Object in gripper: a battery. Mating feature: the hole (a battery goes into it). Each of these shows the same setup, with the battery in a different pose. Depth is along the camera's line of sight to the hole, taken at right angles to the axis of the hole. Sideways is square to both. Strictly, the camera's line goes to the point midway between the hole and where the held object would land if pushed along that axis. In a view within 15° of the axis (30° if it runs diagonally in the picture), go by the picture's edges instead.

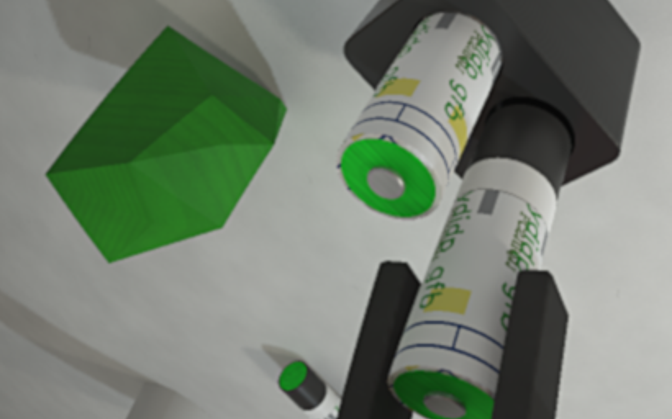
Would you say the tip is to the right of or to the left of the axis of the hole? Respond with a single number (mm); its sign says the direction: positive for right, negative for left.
0.0
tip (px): (527,139)

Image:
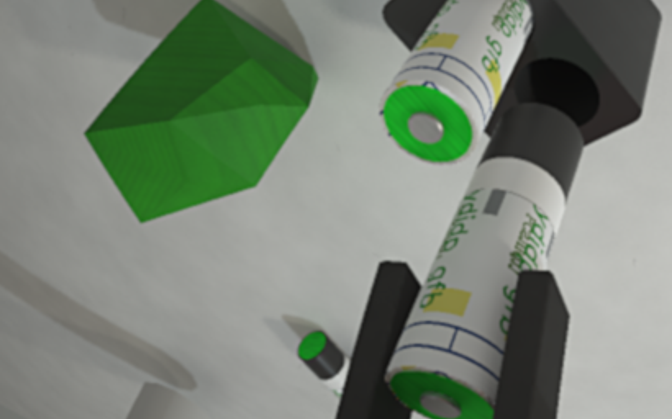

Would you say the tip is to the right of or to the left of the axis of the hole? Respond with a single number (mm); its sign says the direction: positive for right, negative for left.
-0.1
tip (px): (540,137)

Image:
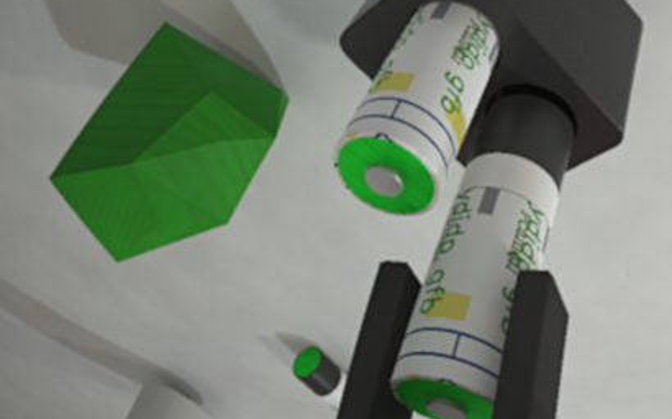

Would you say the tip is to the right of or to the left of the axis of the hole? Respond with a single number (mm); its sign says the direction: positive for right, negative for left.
+0.3
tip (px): (530,128)

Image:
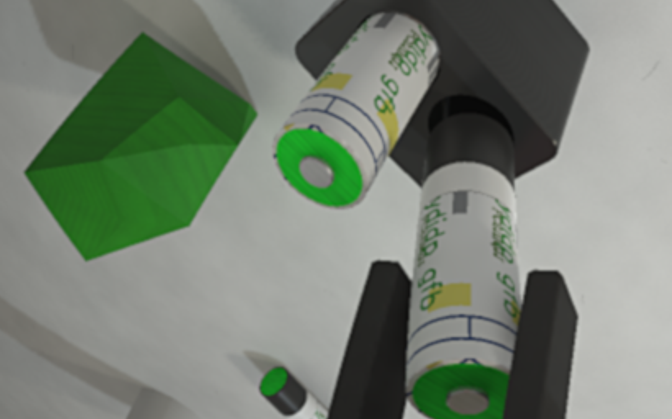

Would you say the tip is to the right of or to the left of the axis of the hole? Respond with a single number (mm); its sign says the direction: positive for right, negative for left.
+1.6
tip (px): (470,149)

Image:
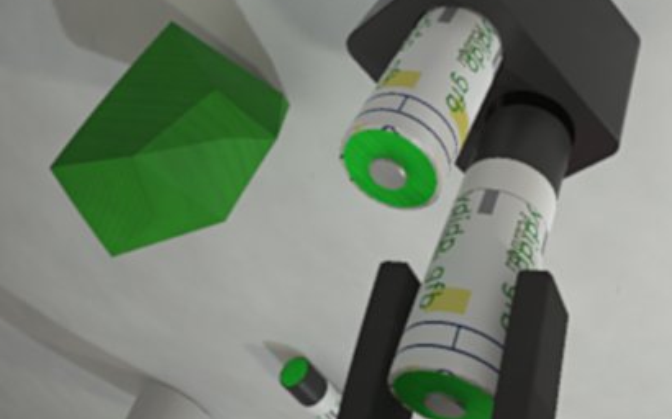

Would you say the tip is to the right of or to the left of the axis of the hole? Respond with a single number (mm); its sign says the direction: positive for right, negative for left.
+0.4
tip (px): (527,139)

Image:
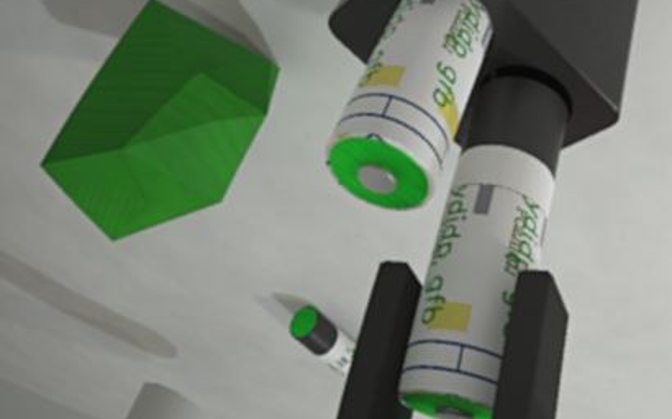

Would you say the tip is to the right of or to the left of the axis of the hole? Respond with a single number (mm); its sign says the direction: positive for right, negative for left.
-0.2
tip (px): (522,107)

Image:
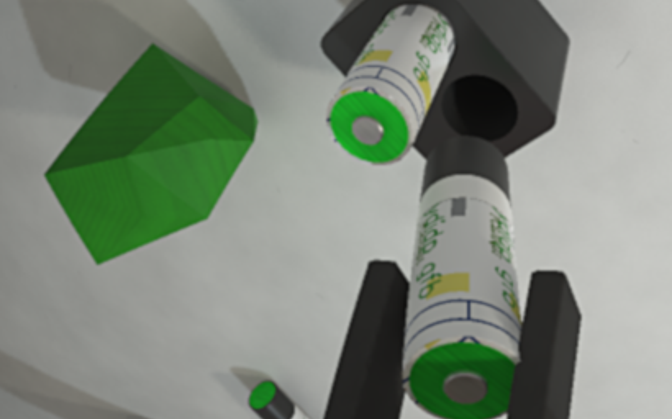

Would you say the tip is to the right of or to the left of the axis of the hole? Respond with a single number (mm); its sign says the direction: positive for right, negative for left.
+1.9
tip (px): (466,173)

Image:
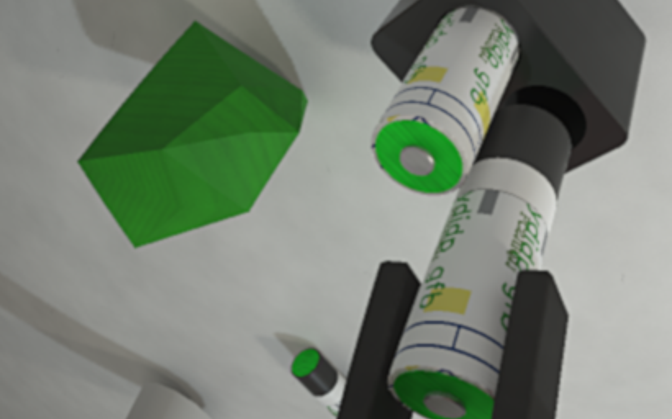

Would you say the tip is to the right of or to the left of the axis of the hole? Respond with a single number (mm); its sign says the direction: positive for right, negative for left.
-2.3
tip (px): (527,139)
